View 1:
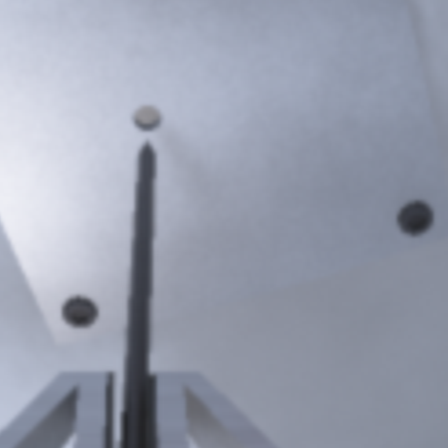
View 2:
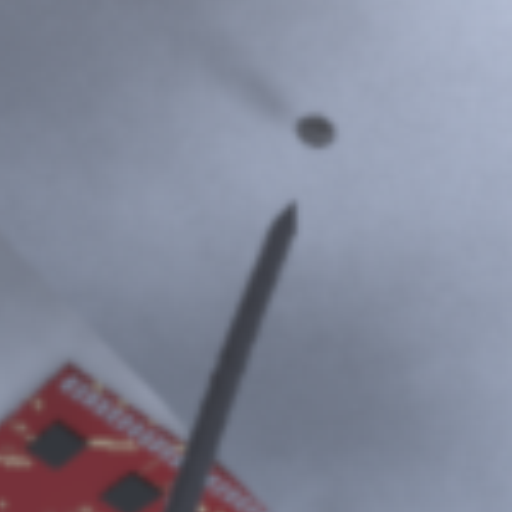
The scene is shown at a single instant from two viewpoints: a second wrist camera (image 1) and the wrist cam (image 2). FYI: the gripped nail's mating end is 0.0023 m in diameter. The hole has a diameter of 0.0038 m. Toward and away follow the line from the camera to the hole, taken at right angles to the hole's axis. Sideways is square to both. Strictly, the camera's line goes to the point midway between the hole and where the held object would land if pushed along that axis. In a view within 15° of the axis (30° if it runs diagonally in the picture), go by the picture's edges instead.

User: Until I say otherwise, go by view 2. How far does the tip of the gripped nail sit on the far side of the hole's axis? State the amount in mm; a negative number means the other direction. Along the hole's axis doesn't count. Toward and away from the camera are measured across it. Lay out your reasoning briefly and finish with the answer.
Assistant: View 2: leading end at [293, 202], hole at [315, 131]
View 1: leading end at [147, 141], hole at [147, 118]
Let g be the gap along the axis, d the offset away from view 2's camera, and s the offset to the right in view 2
s ≈ 0.6 mm
In view 2 it looks 6.1 mm out along the axis: 0.65 g + 0.76 d = 6.1
In view 1 it looks 2.9 mm out along the axis: 0.44 g - 0.74 d - 0.51 s = 2.9
Solving: g = 8.5 mm, d = 0.7 mm
=> +0.7
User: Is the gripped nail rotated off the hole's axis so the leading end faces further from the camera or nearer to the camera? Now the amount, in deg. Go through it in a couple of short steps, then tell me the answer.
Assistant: Leading end at [293, 202]
30 mm back along its center line: [196, 463]
If it were straight, that would be at [192, 480]
The difference has a component of 17.2 px nearer to the camera
At about 8.37 px/mm, that's 17.2 / 8.37 = 2.1 mm
Its tail end leans asin(2.1 / 30) = 4° that way, so its leading end points further from the camera
=> 4° further
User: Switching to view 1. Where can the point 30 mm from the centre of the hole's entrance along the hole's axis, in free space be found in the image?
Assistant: [150, 240]
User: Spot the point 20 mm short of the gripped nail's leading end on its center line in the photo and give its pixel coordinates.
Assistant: [143, 234]
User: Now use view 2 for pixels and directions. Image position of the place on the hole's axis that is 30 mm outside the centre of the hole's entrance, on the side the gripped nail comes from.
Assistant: [217, 382]
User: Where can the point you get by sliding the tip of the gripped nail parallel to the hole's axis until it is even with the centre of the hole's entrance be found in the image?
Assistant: [319, 140]
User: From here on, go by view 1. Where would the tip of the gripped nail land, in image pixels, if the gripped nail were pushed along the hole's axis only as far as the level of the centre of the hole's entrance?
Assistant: [146, 111]
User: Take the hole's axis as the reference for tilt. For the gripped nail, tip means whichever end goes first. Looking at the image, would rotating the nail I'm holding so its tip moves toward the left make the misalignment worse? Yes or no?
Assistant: No
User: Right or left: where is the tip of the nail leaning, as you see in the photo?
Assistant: right
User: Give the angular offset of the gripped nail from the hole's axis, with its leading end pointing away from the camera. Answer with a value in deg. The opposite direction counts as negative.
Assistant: -3
